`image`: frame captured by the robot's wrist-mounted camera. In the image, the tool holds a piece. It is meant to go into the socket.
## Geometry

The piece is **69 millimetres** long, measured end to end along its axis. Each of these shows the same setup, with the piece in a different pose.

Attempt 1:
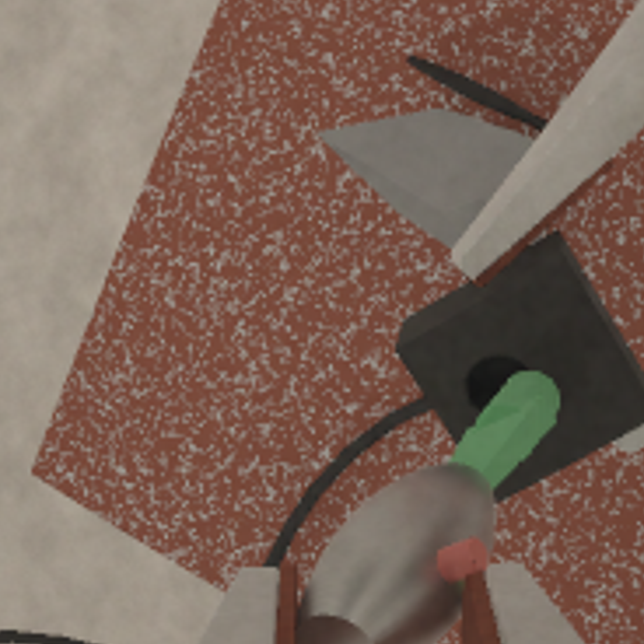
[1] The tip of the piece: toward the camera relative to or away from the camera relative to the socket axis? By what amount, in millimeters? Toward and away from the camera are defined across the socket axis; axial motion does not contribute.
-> 0.6 mm away
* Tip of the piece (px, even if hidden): x=532, y=397
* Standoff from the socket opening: 2.7 mm

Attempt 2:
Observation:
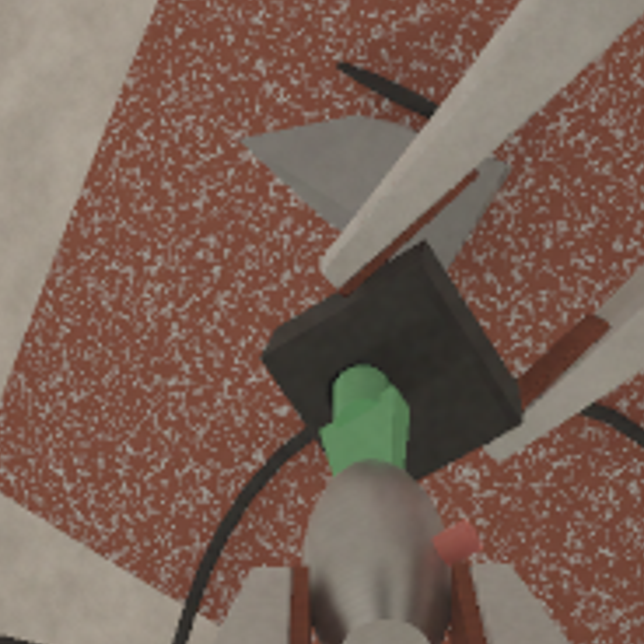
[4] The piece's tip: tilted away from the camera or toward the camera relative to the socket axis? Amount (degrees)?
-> 2 deg away
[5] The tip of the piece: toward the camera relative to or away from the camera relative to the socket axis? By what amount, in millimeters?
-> 1.4 mm toward
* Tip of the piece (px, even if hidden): x=362, y=391
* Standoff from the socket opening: 2.0 mm

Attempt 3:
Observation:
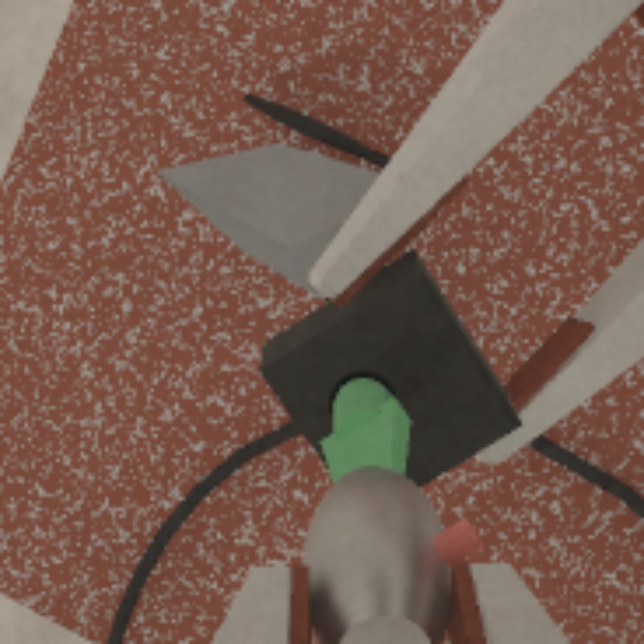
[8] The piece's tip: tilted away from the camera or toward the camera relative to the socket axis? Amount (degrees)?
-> 0 deg
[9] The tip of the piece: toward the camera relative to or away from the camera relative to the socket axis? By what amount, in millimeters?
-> 0.4 mm toward
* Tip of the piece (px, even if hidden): x=363, y=404
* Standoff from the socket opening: 1.3 mm

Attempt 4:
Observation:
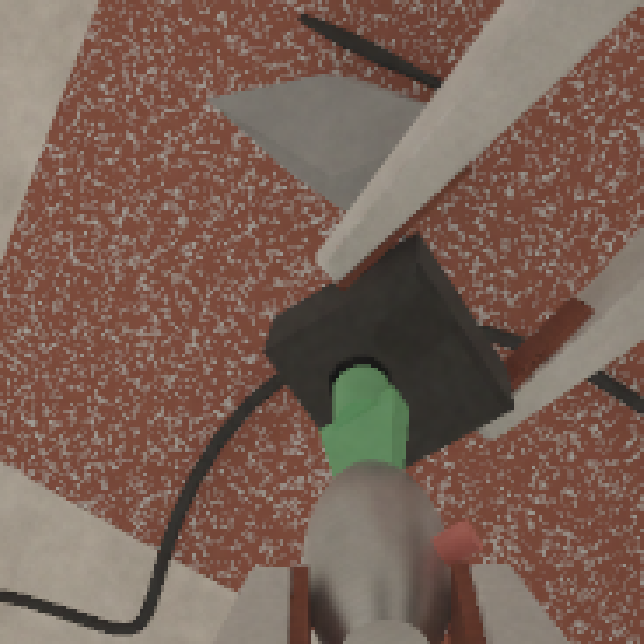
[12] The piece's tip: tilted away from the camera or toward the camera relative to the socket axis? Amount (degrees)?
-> 5 deg away
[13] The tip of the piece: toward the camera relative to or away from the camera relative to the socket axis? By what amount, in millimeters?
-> 3.7 mm toward
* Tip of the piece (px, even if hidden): x=362, y=391
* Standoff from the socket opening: 9.9 mm

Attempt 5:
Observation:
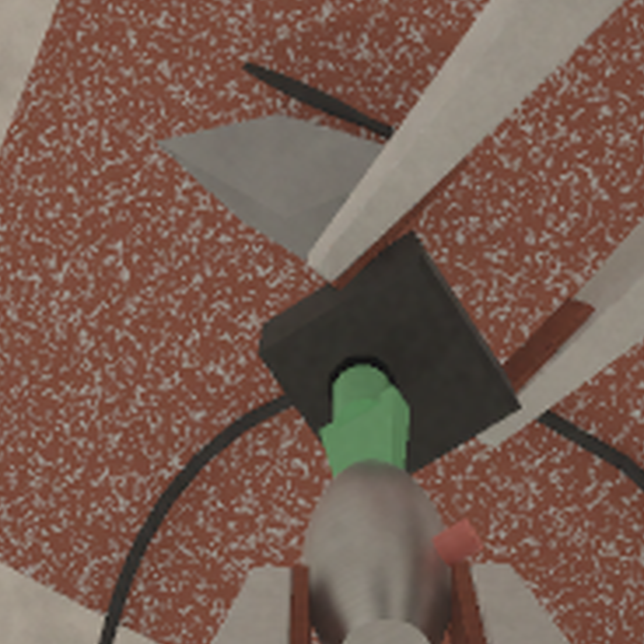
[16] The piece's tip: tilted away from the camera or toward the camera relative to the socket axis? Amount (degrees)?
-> 0 deg
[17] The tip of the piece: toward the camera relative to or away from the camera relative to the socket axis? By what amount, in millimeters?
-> 0.0 mm
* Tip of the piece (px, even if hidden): x=362, y=391
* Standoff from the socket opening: 1.8 mm

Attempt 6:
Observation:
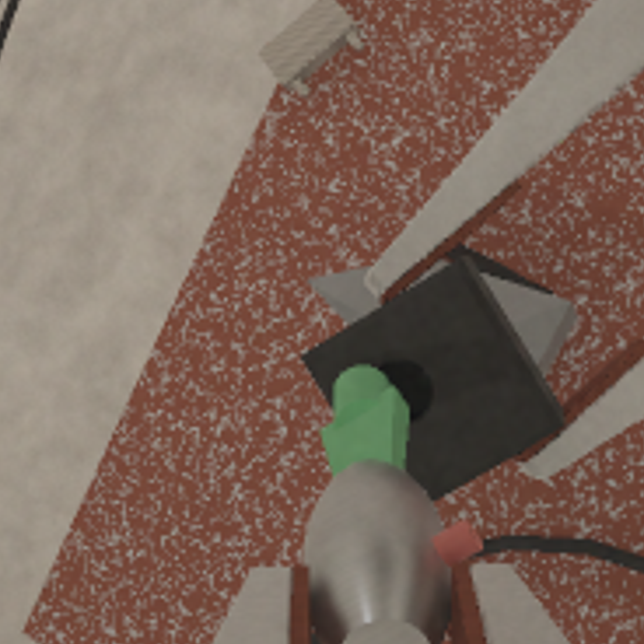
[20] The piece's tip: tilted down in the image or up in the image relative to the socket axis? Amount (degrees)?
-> 13 deg up
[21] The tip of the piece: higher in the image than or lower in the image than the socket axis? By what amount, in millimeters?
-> 0.3 mm higher
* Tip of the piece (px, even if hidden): x=362, y=391
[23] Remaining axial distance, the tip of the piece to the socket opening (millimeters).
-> Unclear from nearly end-on: probably 0 to 16 mm. A look from the side would settle it.

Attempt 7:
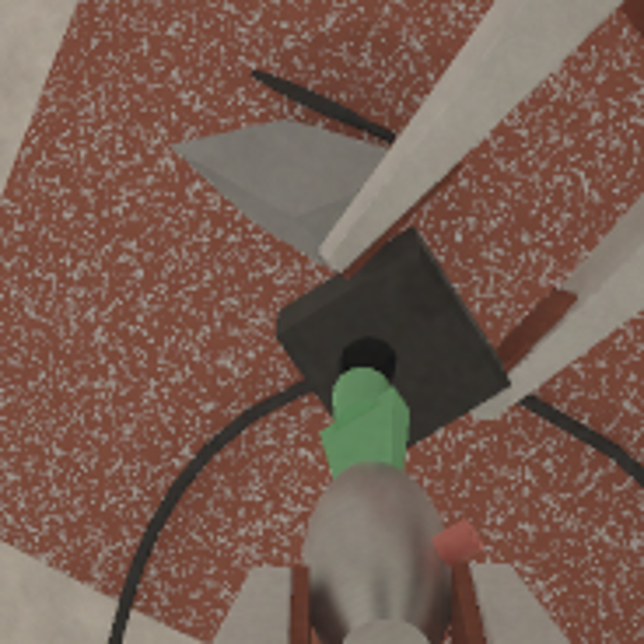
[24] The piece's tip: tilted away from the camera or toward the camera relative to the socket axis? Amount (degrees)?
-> 0 deg
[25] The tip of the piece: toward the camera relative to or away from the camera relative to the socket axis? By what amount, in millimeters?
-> 3.5 mm toward
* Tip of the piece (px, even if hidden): x=362, y=393
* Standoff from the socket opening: 21.4 mm

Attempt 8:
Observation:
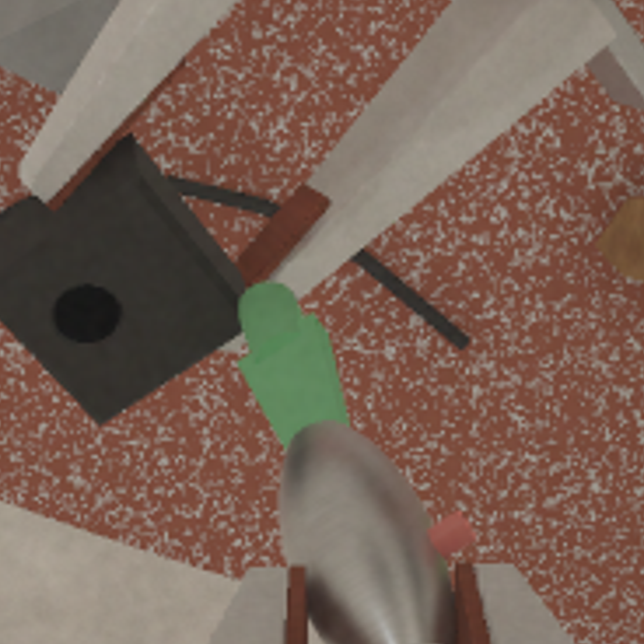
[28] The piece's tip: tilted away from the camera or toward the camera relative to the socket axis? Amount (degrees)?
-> 0 deg
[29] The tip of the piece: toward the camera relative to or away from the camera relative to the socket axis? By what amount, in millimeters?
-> 5.2 mm away
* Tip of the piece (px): x=266, y=306
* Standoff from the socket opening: 0.2 mm
